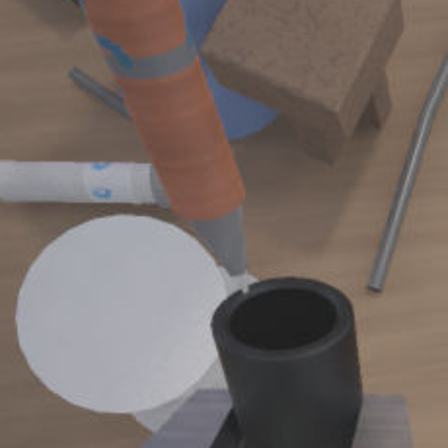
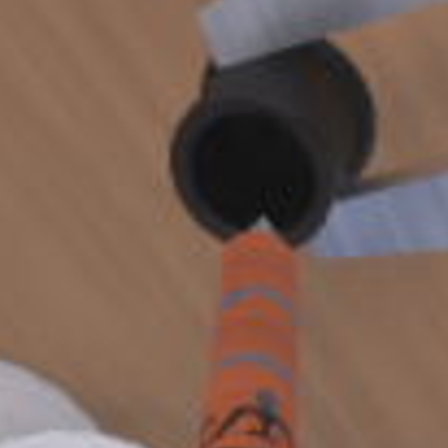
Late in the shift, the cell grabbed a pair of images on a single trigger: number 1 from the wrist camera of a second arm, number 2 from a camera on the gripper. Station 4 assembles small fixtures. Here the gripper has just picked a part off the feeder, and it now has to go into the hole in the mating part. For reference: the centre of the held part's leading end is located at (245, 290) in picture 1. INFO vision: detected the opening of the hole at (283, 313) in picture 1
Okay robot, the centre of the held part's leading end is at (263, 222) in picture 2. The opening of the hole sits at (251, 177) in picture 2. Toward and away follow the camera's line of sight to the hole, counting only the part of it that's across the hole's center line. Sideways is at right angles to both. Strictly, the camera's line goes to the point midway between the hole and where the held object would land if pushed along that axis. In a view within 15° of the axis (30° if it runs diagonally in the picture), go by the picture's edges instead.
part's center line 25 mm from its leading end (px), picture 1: (157, 70)
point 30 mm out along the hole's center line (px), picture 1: (227, 34)
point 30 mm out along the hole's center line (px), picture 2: (187, 283)
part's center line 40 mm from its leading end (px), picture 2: (251, 393)
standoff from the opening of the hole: 3 mm
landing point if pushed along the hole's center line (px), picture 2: (268, 212)
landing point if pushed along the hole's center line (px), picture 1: (250, 312)

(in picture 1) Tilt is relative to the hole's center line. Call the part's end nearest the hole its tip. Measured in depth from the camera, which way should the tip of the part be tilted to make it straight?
Toward the camera
